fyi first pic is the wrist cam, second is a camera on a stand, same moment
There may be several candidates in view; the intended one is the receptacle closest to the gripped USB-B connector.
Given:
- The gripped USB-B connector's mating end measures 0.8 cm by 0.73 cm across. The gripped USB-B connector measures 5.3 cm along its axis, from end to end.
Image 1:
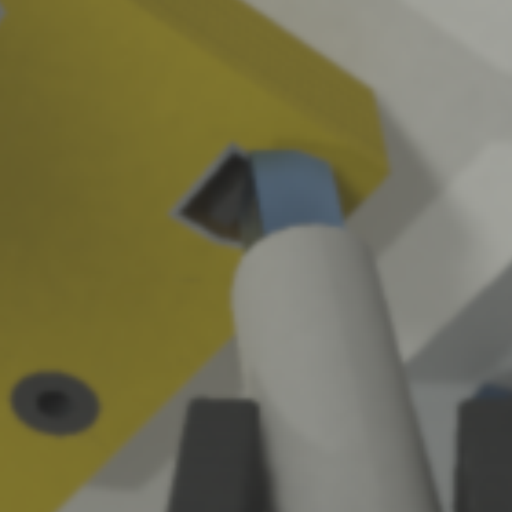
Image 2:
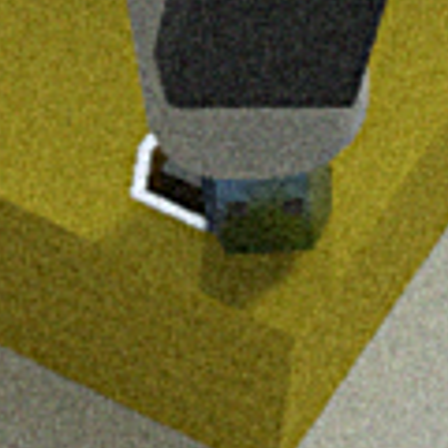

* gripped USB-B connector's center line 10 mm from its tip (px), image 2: [258, 120]
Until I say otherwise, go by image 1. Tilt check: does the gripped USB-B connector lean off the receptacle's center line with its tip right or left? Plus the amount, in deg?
left, 5°
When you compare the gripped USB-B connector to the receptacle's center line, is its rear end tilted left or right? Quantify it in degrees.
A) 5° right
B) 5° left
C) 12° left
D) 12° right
A
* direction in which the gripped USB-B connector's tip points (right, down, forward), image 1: [-0.18, -0.54, 0.82]
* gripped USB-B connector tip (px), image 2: [269, 205]
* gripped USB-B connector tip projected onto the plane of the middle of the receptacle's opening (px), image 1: [283, 176]
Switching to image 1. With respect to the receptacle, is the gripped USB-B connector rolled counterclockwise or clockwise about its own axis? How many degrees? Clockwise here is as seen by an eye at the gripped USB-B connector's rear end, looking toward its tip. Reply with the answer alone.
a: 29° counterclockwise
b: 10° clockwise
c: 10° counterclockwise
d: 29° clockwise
a
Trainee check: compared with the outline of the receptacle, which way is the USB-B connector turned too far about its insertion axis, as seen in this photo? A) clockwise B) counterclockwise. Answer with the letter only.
B
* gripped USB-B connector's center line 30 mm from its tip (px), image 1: [339, 454]
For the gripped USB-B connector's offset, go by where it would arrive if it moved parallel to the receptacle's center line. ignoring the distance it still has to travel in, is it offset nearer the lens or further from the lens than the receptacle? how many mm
nearer the lens, 2.8 mm
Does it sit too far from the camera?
No.
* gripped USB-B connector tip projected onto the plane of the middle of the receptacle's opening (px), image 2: [268, 214]
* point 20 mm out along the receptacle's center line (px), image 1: [241, 346]
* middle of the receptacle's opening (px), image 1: [239, 203]
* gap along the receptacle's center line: 0.09 cm
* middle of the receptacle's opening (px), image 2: [213, 170]
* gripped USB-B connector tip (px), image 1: [283, 182]
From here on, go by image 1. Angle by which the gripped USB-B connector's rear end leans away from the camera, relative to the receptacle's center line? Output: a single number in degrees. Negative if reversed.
9
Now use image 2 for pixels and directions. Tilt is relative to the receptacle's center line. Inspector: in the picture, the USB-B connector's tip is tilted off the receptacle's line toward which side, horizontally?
Right
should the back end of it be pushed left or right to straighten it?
right
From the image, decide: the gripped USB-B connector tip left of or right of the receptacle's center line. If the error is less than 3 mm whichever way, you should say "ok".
right
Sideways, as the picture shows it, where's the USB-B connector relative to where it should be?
Too far right
